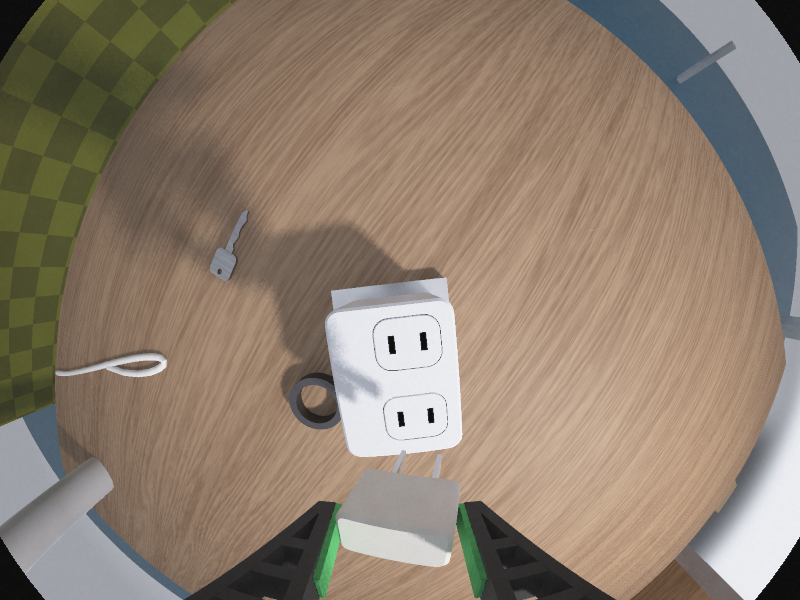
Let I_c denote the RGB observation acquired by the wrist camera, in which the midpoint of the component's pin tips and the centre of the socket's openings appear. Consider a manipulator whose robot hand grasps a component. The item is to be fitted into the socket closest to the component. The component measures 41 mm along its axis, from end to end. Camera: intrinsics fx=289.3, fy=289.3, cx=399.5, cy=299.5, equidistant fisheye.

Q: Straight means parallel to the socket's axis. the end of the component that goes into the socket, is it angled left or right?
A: right

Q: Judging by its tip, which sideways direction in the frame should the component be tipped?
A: Left

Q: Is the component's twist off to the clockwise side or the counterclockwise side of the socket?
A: clockwise

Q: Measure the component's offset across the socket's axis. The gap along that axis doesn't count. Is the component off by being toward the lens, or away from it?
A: Away from the lens, 4.7 mm.

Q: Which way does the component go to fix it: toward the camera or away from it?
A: Toward the camera, 4.7 mm.

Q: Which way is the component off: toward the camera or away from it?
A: Away from the camera, 4.7 mm.
